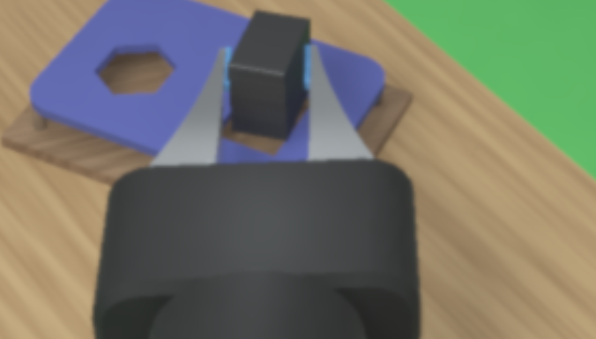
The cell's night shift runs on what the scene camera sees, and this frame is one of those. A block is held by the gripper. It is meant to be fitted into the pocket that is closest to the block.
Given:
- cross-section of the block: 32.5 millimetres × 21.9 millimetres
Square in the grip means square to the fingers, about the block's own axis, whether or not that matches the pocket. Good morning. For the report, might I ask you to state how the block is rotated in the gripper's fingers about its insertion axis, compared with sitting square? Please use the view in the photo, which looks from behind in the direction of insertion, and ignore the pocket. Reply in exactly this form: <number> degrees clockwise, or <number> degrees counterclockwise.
16.8 degrees clockwise
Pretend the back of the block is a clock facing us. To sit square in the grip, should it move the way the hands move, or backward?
It should move backward, 16.8°.
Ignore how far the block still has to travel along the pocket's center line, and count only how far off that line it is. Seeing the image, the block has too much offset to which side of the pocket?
The right
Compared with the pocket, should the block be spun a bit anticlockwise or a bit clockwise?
clockwise
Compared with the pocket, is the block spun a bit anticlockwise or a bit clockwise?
anticlockwise
